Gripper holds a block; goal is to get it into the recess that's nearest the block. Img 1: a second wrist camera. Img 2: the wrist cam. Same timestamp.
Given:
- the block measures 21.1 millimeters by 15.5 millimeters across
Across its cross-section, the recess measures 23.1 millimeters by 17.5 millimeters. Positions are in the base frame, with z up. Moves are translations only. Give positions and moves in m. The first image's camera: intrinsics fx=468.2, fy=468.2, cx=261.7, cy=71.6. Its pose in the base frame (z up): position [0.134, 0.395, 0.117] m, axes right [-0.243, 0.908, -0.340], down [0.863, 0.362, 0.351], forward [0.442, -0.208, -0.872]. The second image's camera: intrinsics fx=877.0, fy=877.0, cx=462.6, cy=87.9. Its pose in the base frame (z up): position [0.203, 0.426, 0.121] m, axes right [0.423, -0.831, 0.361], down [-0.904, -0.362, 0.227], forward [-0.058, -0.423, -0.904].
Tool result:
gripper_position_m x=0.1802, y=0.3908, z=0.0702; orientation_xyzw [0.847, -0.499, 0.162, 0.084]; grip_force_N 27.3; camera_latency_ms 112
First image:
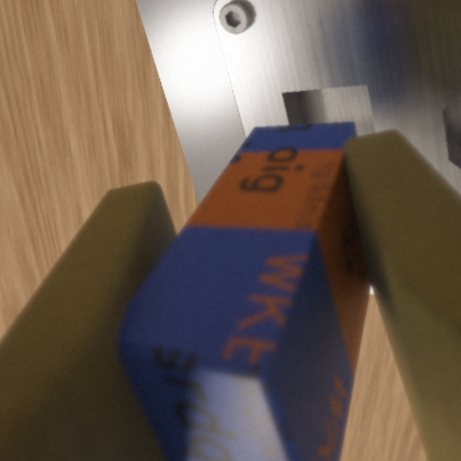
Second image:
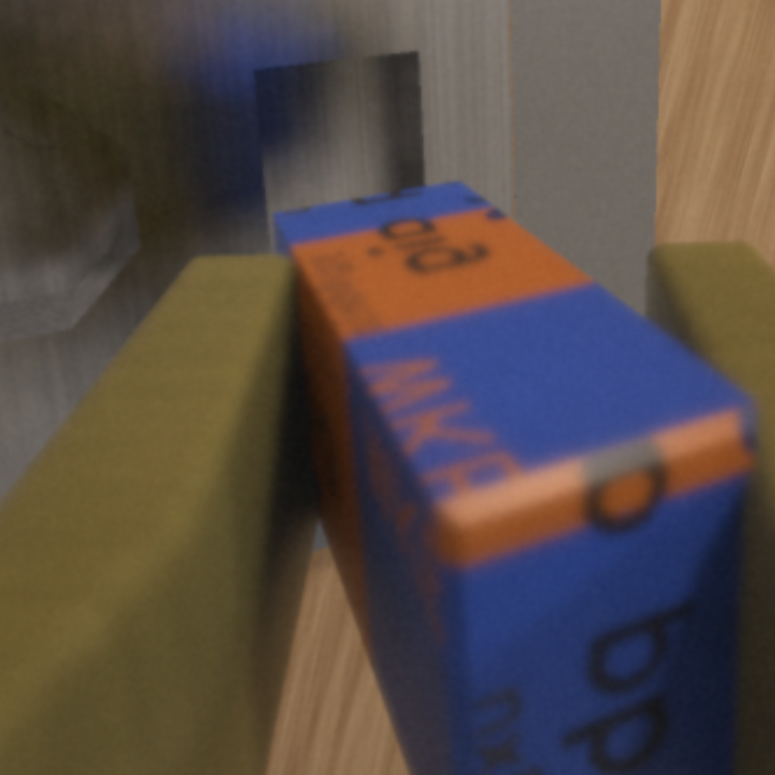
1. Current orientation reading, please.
[0.847, -0.499, 0.162, 0.084]

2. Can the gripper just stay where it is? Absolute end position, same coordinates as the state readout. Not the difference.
x=0.1802, y=0.3908, z=0.0702

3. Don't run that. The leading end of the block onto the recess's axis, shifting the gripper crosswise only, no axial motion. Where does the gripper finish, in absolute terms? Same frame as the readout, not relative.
x=0.1864, y=0.3903, z=0.0702
